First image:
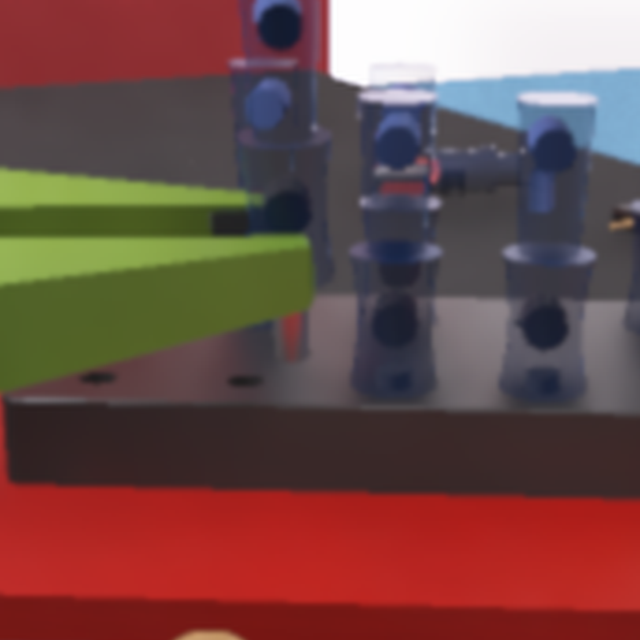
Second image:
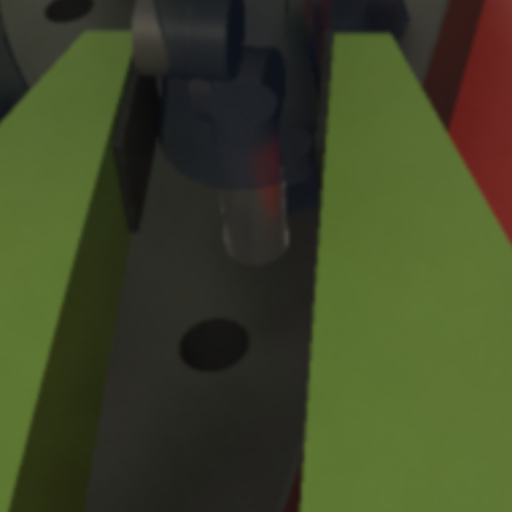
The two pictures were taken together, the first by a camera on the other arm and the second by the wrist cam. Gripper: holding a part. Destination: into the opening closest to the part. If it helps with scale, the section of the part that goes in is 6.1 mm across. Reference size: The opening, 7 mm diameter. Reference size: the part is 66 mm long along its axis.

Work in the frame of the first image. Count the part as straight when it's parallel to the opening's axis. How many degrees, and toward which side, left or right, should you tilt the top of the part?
2 degrees, right
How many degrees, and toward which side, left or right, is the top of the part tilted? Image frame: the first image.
2 degrees, left
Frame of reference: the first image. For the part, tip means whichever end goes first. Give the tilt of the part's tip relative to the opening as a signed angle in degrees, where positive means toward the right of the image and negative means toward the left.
+2°
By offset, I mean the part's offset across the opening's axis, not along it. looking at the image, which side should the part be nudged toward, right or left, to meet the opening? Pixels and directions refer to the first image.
left
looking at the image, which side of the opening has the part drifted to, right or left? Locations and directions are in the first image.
right
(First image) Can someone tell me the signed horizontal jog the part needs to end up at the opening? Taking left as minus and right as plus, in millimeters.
-8.4 mm
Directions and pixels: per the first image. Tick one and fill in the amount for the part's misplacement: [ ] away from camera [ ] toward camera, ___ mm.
Toward camera, 3.7 mm
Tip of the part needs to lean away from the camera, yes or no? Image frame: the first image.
No
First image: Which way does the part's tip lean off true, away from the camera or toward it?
Away
